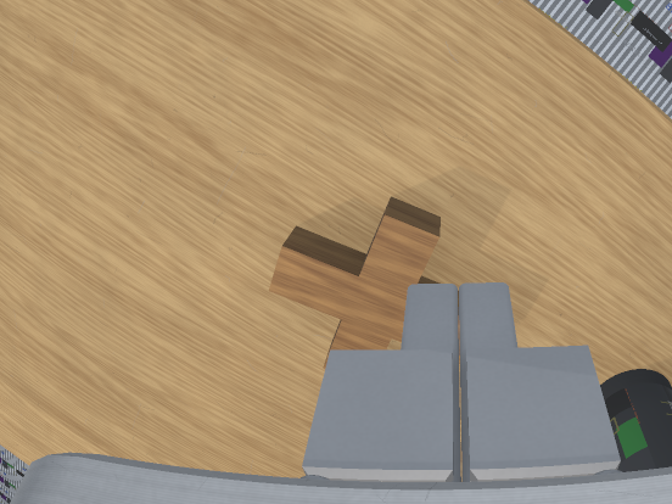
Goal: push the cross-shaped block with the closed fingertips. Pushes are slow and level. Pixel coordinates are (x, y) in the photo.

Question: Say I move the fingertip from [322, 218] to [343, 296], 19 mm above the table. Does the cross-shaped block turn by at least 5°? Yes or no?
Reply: Yes
